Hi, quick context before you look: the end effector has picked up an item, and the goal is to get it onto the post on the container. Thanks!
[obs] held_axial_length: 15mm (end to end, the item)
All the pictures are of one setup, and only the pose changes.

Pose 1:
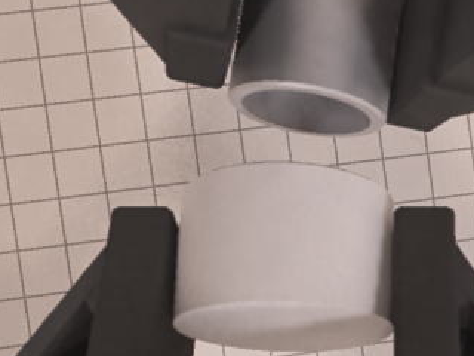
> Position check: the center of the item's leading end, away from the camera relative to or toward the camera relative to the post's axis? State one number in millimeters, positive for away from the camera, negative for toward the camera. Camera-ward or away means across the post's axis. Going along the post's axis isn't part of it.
-3.1

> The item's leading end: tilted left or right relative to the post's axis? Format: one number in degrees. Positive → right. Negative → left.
-6

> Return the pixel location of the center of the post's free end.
(306, 113)

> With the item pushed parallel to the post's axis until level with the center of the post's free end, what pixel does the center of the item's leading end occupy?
(303, 104)

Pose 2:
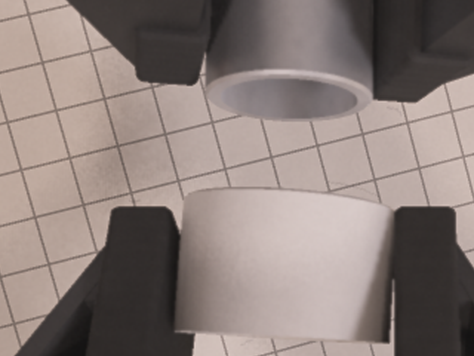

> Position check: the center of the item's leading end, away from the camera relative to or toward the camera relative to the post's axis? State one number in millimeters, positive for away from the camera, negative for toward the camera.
0.7

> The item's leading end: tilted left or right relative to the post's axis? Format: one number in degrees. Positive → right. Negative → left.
3

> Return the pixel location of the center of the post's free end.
(289, 99)

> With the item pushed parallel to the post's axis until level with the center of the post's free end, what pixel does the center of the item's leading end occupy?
(293, 101)

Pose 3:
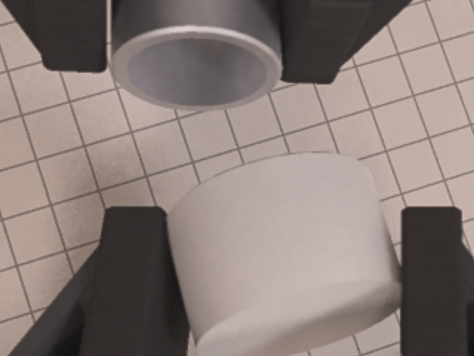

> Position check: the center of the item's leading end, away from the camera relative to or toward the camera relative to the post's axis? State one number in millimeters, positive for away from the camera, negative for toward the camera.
4.0

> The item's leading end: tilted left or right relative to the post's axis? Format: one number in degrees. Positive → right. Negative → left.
-12

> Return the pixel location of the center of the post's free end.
(197, 74)

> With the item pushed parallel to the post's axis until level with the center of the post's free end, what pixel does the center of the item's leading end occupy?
(264, 91)

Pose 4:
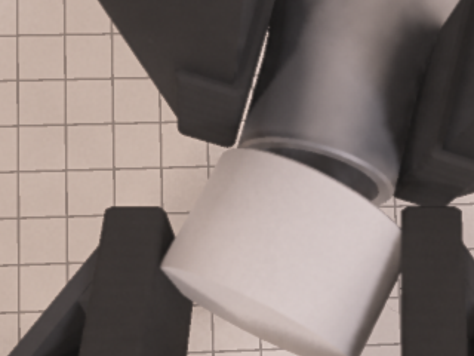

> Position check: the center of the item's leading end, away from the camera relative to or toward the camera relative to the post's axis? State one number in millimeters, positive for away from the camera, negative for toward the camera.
-1.8

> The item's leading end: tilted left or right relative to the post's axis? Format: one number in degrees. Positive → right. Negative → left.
12

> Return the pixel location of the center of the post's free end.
(314, 177)

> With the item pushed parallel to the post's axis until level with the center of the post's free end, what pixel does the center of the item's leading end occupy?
(324, 174)

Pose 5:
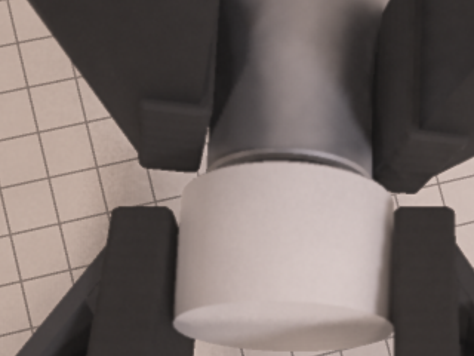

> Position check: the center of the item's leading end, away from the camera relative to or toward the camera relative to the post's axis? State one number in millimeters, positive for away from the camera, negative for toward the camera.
0.0

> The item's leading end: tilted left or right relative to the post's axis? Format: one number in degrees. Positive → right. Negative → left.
0

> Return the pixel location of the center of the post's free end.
(289, 184)

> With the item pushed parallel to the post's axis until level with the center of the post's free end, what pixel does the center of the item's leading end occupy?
(289, 184)

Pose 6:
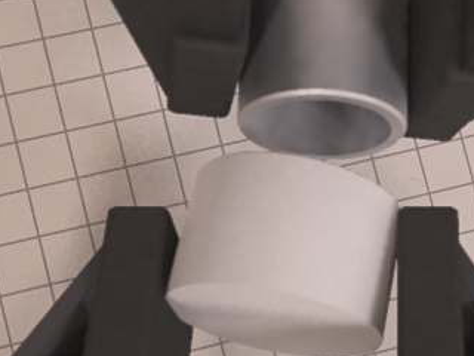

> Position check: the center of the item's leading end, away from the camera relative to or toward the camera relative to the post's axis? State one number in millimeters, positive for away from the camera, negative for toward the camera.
4.6

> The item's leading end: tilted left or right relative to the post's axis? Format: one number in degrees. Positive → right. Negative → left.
9

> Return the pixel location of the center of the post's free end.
(322, 129)

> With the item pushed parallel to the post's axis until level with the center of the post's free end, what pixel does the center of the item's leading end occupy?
(301, 145)

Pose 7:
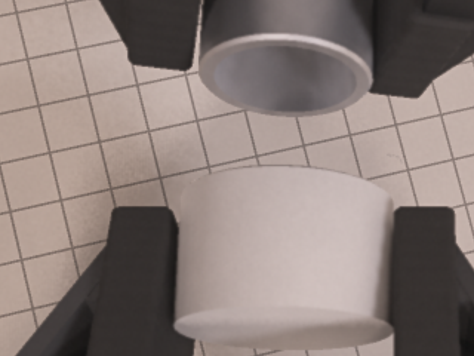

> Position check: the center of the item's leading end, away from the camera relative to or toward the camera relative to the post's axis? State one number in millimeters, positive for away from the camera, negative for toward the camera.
7.5

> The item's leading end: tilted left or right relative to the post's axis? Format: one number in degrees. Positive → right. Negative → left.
0

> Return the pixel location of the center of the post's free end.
(286, 81)

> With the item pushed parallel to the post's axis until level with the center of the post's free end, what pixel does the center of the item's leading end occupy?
(291, 111)

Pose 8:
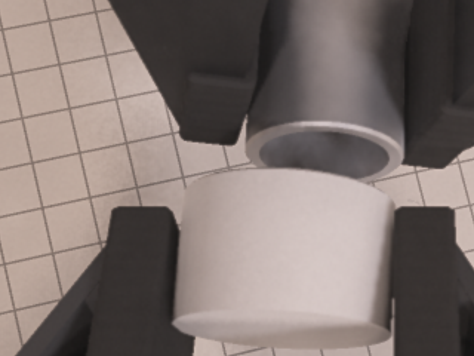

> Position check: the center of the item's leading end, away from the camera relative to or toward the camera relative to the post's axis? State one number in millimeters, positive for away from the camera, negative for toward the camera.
-3.2

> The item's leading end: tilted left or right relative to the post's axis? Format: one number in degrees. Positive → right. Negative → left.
1

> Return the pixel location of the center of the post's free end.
(324, 157)

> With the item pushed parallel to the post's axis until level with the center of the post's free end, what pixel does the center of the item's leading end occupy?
(293, 145)
